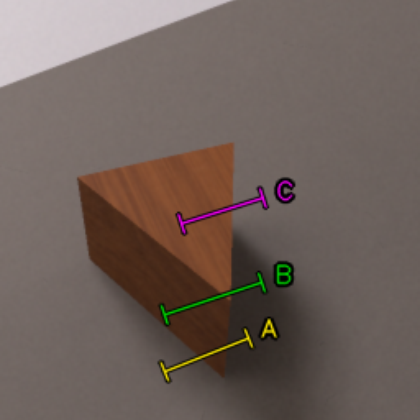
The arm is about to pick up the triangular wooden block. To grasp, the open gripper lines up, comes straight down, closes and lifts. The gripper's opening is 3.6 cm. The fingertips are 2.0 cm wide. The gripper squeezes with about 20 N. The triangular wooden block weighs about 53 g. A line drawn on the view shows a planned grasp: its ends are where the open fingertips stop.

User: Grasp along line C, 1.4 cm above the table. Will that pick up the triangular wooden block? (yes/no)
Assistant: no
